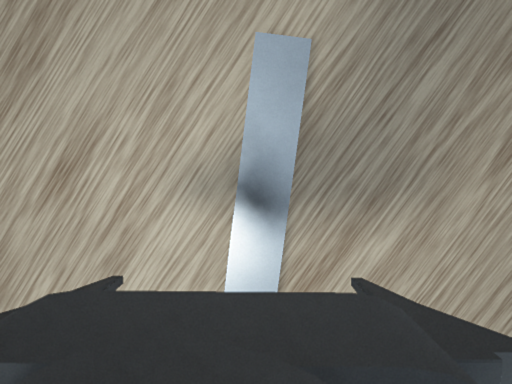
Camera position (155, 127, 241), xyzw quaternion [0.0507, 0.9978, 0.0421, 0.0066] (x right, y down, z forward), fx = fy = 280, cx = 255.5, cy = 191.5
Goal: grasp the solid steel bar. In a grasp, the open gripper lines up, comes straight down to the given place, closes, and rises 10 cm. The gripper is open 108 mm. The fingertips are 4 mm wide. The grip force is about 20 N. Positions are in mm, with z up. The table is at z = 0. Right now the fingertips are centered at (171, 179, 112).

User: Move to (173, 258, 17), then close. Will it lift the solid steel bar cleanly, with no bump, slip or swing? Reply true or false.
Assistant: false

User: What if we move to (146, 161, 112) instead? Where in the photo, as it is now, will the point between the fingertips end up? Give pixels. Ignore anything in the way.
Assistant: (286, 238)

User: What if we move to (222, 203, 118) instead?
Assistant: (131, 347)
